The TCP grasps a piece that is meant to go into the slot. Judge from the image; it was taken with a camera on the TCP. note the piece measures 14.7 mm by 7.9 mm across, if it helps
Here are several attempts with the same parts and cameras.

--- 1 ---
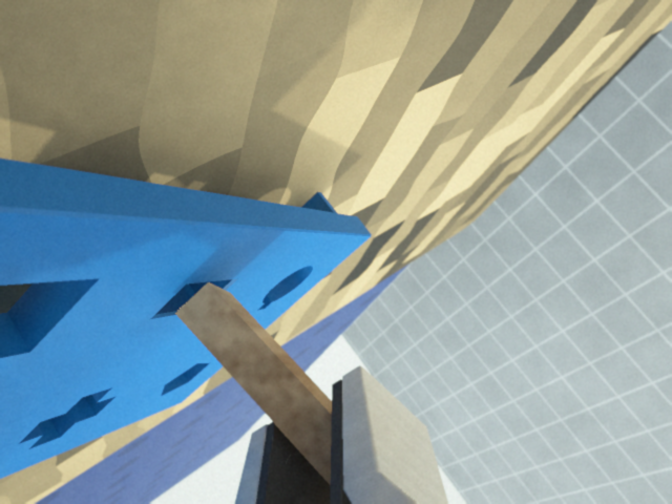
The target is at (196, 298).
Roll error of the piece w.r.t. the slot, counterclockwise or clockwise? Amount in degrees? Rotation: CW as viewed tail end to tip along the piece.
Clockwise, 21 degrees

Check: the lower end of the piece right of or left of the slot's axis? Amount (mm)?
Right, 0.8 mm

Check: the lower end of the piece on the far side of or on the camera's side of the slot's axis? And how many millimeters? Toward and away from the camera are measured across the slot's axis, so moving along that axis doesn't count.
Camera's side, 2.7 mm

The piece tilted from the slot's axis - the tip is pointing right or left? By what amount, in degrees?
Left, 8 degrees

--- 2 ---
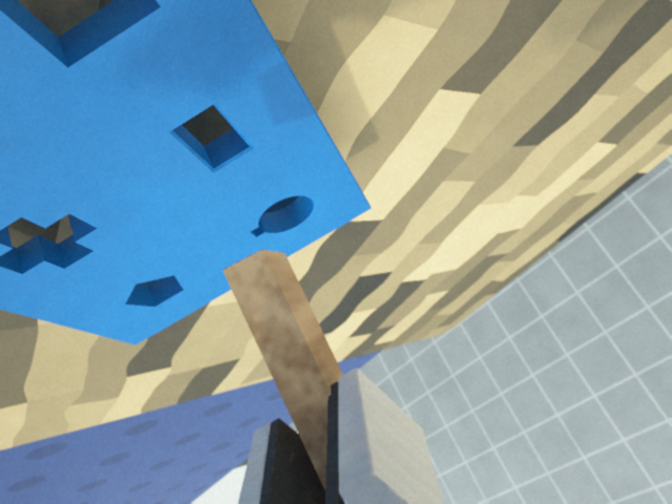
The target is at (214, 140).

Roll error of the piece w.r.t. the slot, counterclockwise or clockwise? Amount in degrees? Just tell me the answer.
Counterclockwise, 1 degree

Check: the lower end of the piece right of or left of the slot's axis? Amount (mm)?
Left, 2.0 mm

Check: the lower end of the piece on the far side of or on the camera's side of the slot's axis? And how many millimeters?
Far side, 0.4 mm

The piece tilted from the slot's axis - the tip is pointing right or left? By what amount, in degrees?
Left, 2 degrees

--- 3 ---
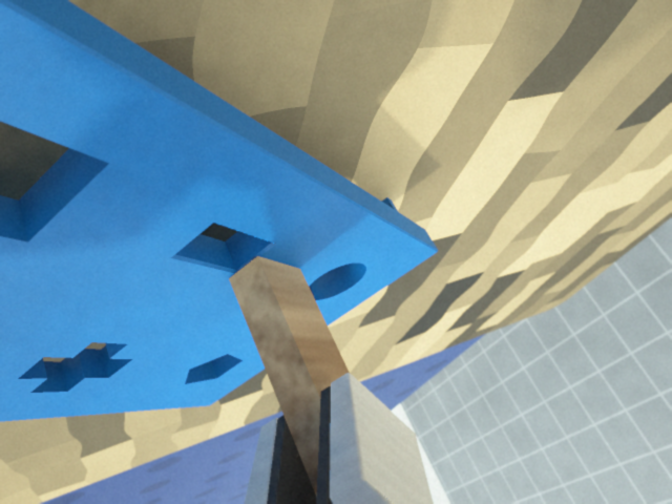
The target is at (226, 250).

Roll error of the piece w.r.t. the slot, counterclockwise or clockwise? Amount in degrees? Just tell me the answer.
0 degrees

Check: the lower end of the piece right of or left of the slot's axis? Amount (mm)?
Right, 5.1 mm

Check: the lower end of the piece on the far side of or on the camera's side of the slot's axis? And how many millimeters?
Far side, 14.3 mm

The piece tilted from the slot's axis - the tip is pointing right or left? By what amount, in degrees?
0 degrees

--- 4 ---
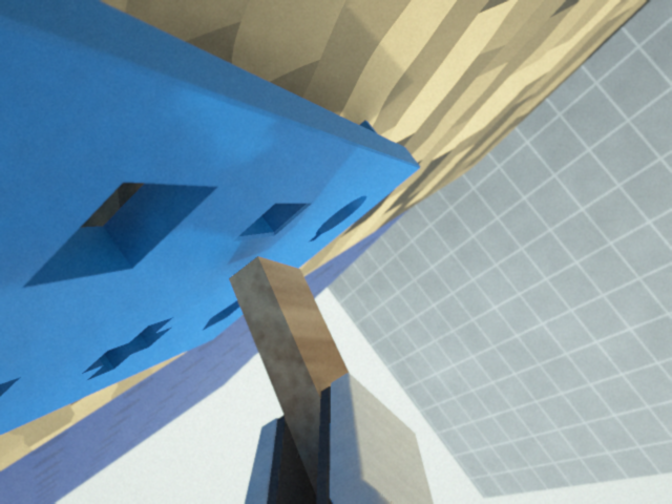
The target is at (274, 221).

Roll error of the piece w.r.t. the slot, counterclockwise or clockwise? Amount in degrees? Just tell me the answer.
0 degrees

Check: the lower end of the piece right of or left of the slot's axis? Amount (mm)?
Left, 7.3 mm

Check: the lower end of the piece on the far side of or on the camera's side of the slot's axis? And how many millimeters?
Far side, 11.7 mm

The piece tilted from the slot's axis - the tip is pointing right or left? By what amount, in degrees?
Right, 10 degrees

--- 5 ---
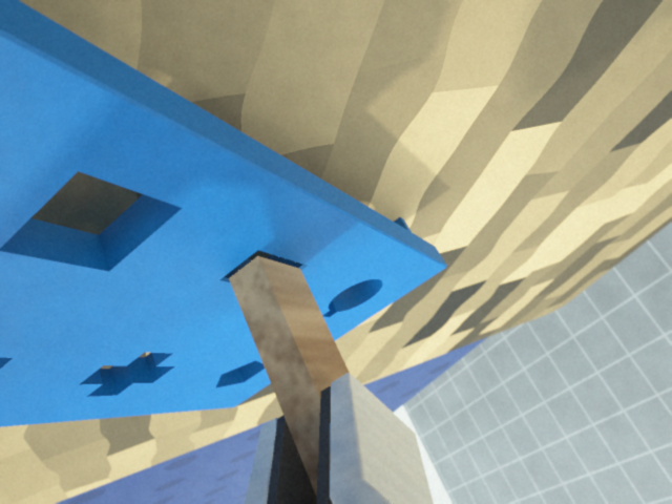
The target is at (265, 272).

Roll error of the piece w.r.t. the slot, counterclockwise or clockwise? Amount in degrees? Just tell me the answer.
0 degrees

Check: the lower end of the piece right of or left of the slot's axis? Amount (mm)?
0.0 mm

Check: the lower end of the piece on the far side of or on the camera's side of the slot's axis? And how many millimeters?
0.0 mm

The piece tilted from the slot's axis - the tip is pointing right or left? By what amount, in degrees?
0 degrees

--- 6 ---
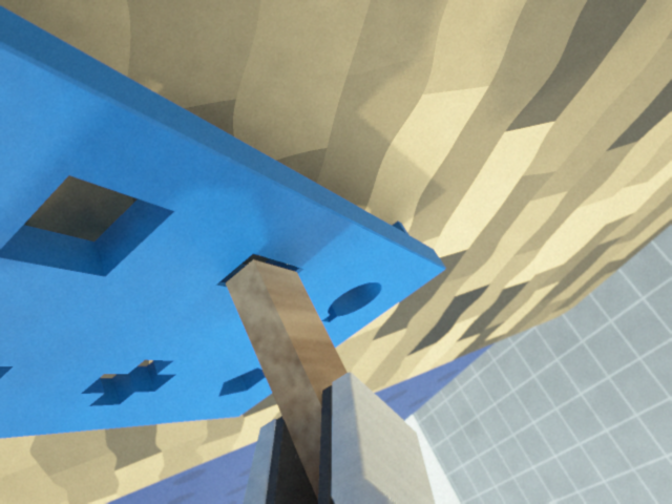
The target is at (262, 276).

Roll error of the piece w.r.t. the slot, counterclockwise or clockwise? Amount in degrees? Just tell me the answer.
0 degrees

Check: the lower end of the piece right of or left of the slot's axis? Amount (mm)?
0.0 mm

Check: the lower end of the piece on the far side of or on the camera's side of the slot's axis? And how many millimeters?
0.0 mm

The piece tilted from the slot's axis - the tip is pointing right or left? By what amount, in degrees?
0 degrees

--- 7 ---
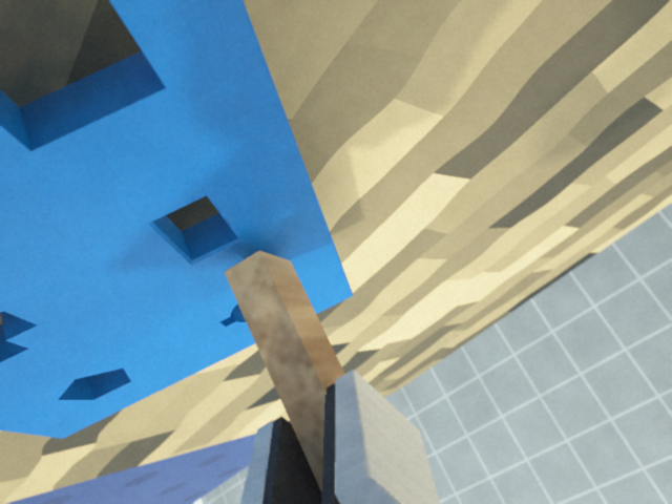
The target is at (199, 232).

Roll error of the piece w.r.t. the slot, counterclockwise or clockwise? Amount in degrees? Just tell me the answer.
Counterclockwise, 14 degrees

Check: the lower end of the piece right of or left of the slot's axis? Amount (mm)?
Right, 7.5 mm

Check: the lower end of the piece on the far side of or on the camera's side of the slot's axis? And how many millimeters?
Far side, 14.3 mm

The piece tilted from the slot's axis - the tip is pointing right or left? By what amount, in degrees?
Left, 2 degrees
